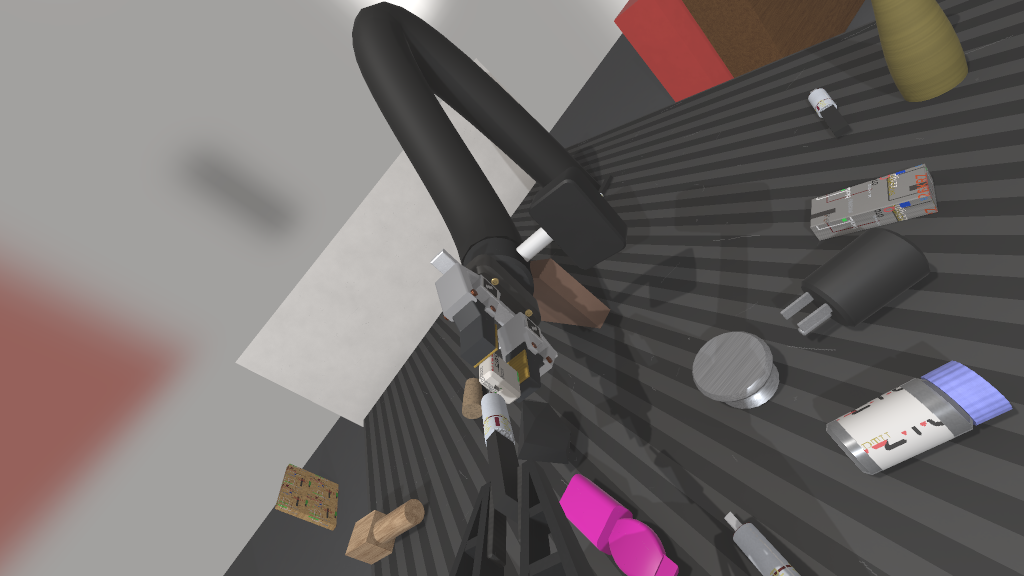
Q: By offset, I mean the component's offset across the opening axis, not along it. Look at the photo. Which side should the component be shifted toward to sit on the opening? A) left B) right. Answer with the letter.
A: B

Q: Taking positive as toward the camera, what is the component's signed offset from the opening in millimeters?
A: +2 mm

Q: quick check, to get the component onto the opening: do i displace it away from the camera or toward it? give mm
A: away from the camera, 2 mm

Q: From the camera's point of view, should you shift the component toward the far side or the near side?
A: The far side

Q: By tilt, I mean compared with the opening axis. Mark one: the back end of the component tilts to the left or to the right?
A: right

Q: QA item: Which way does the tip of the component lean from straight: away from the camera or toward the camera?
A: The tip leans 17° away from the camera.
